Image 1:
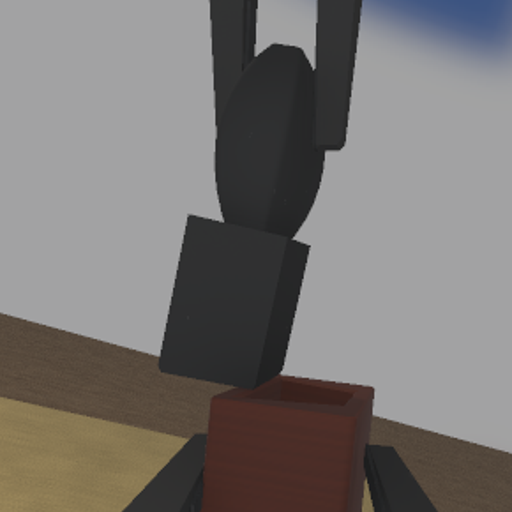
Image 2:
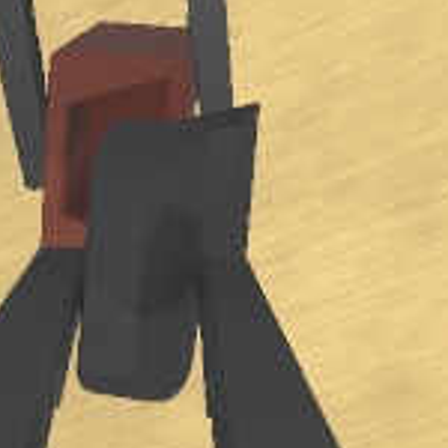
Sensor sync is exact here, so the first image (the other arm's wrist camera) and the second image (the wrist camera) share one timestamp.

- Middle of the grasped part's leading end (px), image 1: [230, 371]
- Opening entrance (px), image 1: [305, 391]
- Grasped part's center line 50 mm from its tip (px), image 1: [277, 151]
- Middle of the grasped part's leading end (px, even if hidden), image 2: [204, 182]
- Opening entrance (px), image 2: [113, 164]
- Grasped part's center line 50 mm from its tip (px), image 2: [147, 256]
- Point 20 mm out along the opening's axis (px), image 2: [98, 193]
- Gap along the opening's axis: 1.9 mm
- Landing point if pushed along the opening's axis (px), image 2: [205, 180]
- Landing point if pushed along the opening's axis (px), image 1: [229, 379]
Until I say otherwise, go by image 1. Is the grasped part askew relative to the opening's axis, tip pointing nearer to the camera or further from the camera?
Further
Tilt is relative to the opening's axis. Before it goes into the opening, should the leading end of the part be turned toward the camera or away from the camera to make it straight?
toward
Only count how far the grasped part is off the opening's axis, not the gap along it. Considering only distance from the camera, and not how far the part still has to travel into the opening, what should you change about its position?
Move it closer to the camera
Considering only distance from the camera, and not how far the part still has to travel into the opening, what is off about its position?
It is too far from the camera
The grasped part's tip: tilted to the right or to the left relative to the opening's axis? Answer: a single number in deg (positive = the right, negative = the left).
-6
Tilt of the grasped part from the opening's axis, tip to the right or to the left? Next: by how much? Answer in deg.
Left, 6 deg
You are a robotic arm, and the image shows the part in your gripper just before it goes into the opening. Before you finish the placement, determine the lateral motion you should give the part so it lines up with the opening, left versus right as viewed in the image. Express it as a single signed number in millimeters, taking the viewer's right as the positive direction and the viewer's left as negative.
+17.0 mm
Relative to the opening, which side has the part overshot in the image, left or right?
Left
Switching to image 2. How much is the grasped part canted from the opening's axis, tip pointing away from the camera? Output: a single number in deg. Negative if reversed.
+1
